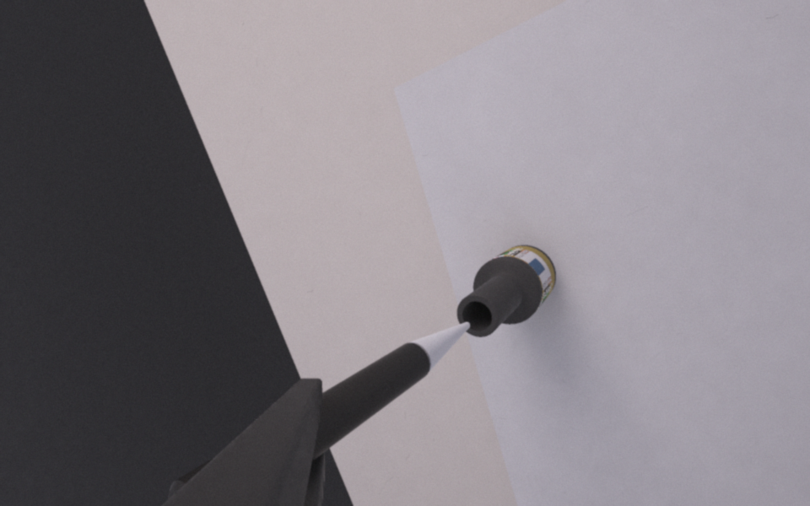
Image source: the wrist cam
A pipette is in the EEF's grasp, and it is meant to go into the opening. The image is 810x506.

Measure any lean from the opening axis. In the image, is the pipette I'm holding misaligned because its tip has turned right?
Yes
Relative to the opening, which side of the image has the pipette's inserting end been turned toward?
Right
